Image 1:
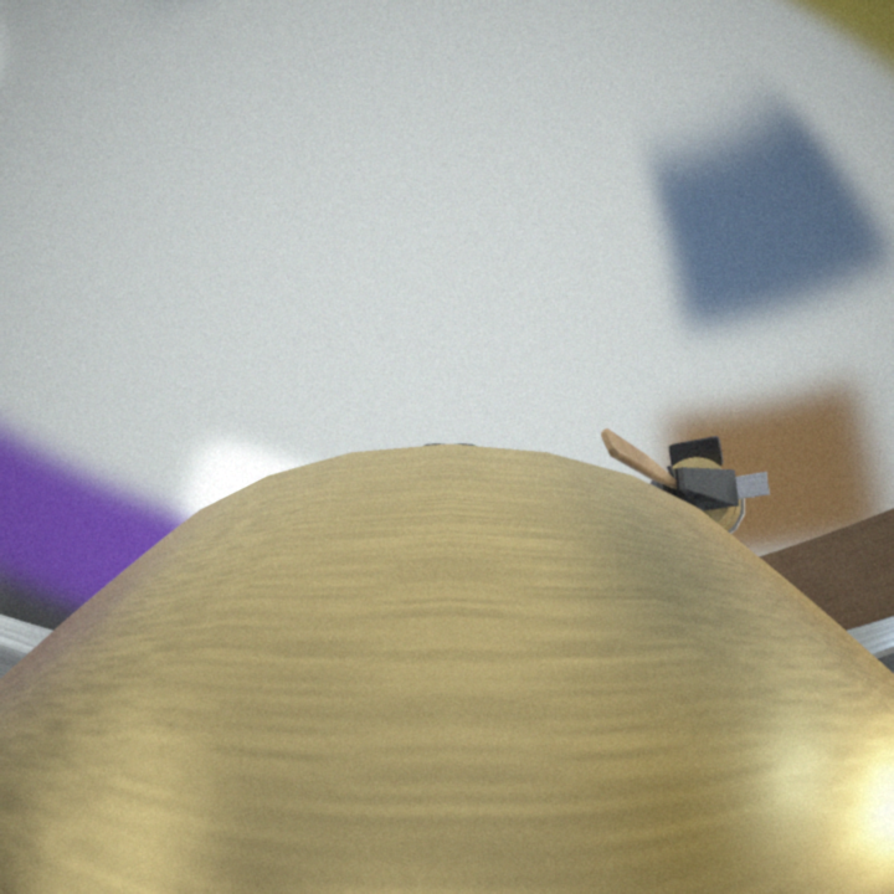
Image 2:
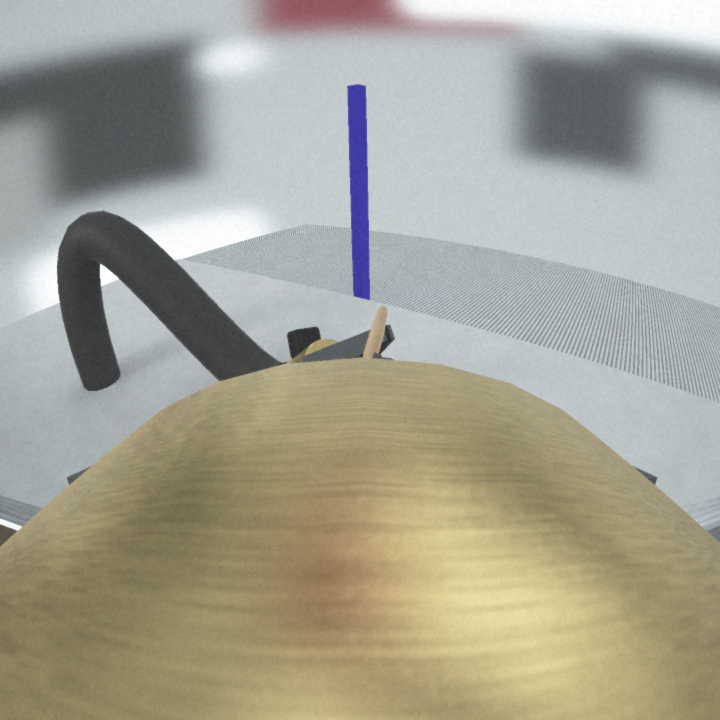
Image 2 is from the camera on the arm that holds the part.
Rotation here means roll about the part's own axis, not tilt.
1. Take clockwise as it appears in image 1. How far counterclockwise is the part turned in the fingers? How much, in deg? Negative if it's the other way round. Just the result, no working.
20
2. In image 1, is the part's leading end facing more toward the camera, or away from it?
Toward
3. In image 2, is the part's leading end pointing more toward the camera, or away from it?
Away
